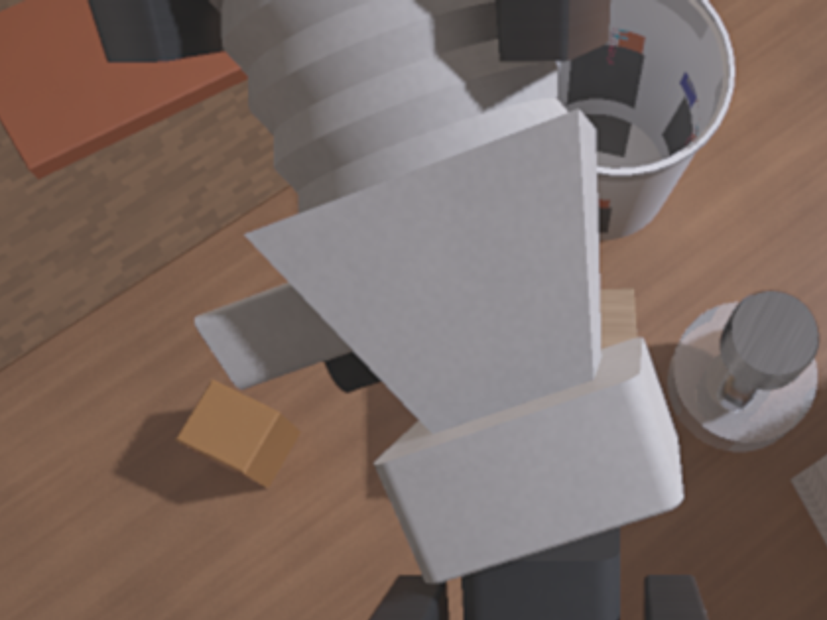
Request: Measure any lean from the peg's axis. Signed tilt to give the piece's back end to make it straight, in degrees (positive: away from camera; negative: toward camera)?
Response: -2.5°
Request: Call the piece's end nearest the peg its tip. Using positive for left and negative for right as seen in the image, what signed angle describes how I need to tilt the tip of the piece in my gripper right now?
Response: 19.0°
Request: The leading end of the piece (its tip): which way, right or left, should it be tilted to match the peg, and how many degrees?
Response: Left, 19.0°
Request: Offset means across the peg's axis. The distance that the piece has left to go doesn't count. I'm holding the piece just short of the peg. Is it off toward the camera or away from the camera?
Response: It's off toward the camera.
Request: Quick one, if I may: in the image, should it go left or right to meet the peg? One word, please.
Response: left
